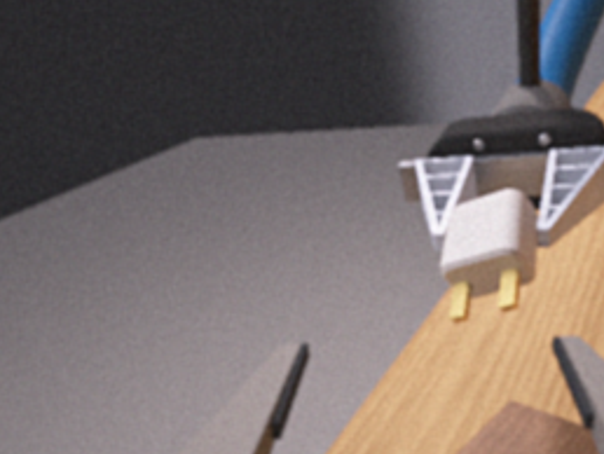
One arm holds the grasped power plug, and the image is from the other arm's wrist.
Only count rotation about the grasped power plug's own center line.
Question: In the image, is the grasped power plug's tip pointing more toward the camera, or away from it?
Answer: Toward
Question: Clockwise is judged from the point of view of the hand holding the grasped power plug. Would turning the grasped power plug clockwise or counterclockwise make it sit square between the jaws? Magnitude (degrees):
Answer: Counterclockwise, 19°
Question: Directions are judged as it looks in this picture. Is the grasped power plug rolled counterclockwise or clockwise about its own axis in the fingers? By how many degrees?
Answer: Counterclockwise, 19°
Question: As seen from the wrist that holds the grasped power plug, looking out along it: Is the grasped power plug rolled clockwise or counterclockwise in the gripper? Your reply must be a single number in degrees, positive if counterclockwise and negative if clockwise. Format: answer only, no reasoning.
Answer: -19
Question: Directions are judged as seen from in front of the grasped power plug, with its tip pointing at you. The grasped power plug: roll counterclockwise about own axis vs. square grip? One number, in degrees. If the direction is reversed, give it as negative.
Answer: 19
